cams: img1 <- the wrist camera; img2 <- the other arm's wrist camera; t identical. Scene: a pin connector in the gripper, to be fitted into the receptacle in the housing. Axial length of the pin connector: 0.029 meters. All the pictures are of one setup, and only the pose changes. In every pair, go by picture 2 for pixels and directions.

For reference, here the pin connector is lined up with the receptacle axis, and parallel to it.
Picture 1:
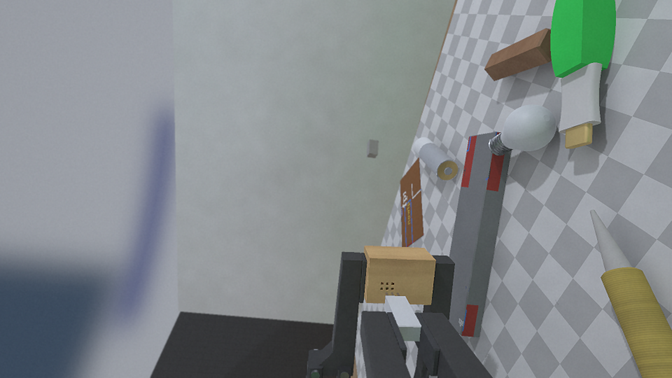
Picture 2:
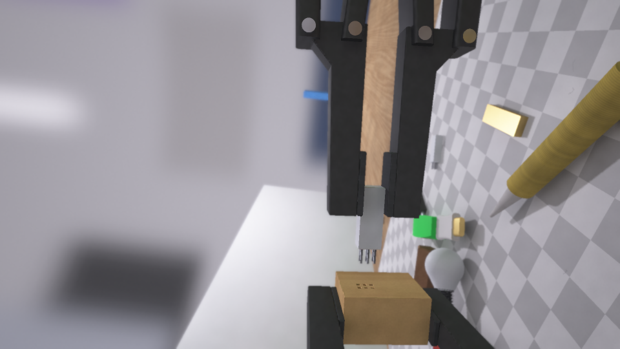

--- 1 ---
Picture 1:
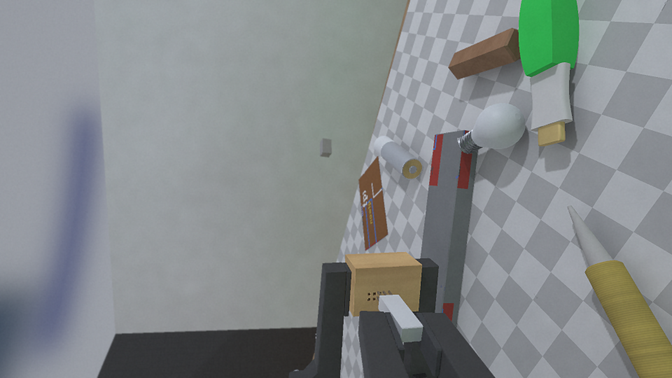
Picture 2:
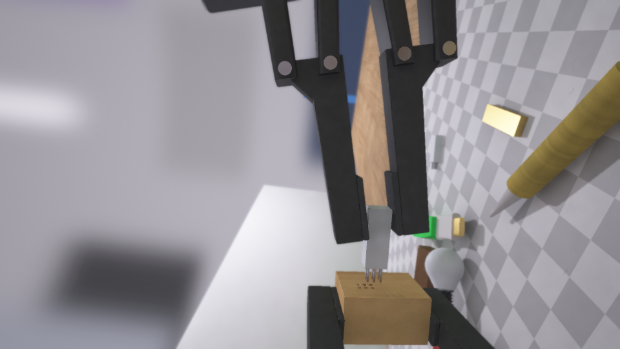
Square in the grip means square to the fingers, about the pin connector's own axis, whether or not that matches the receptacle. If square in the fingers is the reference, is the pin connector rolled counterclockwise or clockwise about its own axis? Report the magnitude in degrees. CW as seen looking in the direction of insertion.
0°
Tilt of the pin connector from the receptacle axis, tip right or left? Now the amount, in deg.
Left, 1°
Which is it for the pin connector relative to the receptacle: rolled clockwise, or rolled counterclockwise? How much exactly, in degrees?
Clockwise, 1°
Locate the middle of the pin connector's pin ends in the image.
[373, 280]
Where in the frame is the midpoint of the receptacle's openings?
[365, 286]

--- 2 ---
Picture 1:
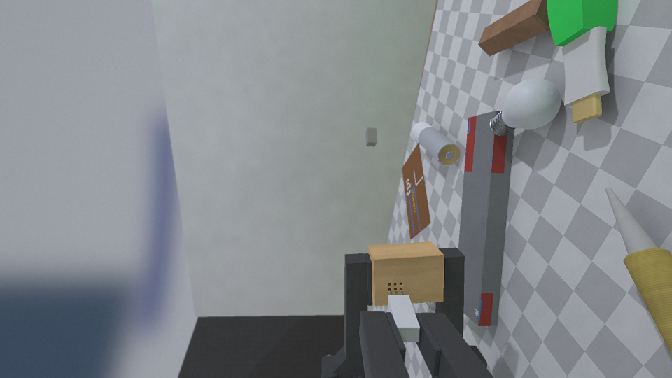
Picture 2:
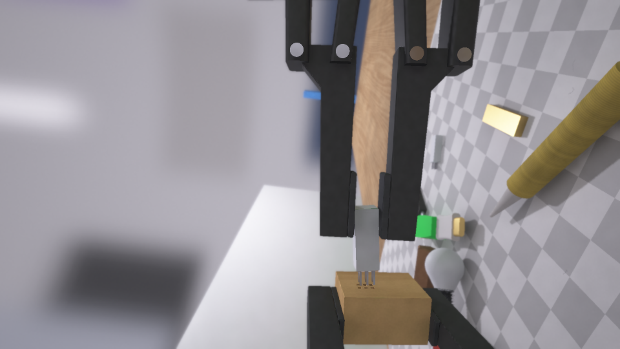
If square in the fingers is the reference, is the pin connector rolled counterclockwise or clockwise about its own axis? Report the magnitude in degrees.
Counterclockwise, 4°
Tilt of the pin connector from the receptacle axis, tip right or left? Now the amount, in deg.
Right, 5°
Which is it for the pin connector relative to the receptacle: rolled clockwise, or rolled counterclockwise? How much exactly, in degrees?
Clockwise, 1°
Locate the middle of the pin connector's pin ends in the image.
[366, 283]
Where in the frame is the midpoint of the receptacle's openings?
[365, 286]
